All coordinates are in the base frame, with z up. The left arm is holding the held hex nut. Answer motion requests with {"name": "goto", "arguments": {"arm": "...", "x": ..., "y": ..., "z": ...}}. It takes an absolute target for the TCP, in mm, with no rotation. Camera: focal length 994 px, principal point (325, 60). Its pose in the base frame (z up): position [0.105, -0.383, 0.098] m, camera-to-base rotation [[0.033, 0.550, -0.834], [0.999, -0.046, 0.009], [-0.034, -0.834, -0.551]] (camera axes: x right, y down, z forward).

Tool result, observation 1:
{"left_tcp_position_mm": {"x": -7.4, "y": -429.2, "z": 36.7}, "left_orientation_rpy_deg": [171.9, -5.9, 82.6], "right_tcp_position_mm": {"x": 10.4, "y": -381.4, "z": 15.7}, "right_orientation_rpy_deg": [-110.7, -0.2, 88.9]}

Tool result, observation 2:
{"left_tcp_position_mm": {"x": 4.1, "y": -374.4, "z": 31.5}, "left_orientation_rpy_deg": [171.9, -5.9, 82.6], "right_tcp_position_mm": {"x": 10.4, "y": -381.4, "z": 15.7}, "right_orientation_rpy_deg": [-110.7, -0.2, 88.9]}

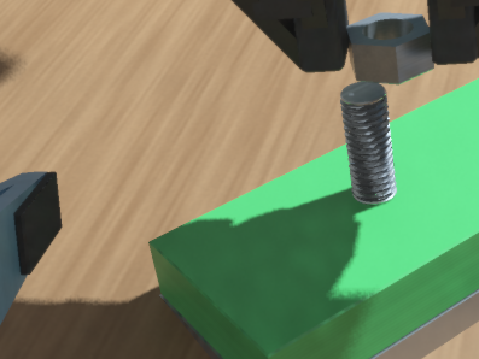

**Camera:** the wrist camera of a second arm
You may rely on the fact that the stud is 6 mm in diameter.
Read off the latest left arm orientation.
[171.9, -5.9, 82.6]
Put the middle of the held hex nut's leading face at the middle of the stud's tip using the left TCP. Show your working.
Now at {"x": 4.1, "y": -374.4, "z": 31.5}
Move by {"x": 0.1, "y": -3.6, "z": -3.5}
x: 4.1 + 0.1 = 4.2
y: -374.4 - 3.6 = -378.0
z: 31.5 - 3.5 = 28.0
=> {"name": "goto", "arguments": {"arm": "left", "x": 4.2, "y": -378.0, "z": 28.0}}
